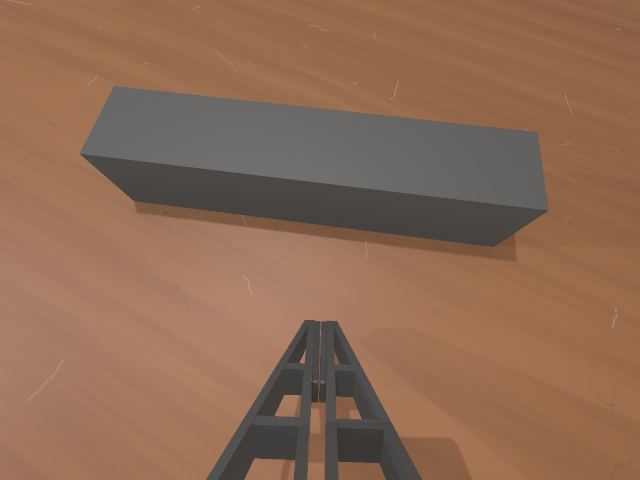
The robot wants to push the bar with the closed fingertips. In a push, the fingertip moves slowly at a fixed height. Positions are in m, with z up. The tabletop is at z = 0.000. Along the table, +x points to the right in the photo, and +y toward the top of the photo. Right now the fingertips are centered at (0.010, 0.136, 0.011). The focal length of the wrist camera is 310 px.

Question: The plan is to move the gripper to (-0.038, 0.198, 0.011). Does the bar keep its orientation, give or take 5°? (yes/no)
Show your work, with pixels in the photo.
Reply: The push goes from (320, 329) to (185, 148).
In the photo, it goes mostly up.
The center of mass is at (313, 170). Projected to the push's height, it's at (313, 175).
The push's line passes left of the center of mass.
Pushing up, left of the center of mass, turns it clockwise.
Answer: no
